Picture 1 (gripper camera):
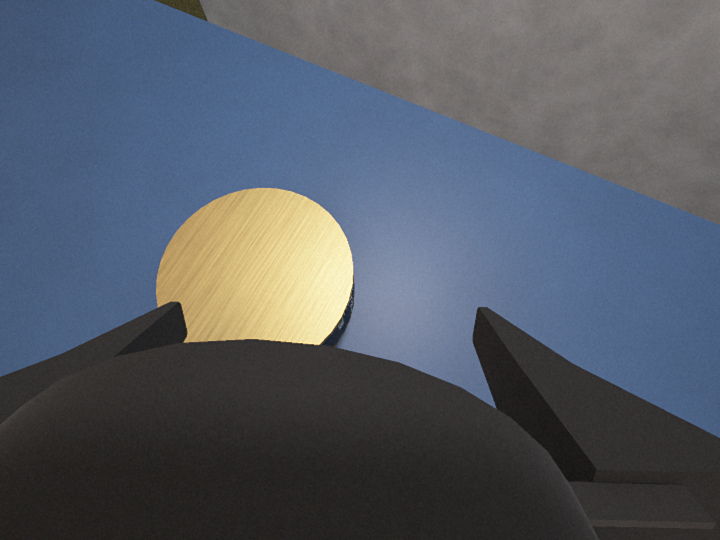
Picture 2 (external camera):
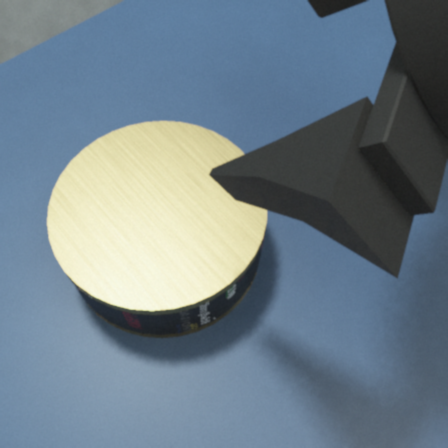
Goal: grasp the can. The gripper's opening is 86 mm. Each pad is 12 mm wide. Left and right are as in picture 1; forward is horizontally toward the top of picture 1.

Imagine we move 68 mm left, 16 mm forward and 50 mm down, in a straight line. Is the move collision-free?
No.

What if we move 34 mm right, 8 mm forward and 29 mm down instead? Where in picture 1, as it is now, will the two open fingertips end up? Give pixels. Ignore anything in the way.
(311, 313) and (539, 317)

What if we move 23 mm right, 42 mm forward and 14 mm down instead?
(280, 215) and (511, 218)

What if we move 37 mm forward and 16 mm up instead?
(180, 178) and (477, 183)

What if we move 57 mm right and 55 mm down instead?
(372, 344) and (569, 348)

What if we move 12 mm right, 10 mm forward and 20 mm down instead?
(247, 303) and (487, 308)

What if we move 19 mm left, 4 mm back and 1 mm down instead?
(119, 331) and (409, 336)
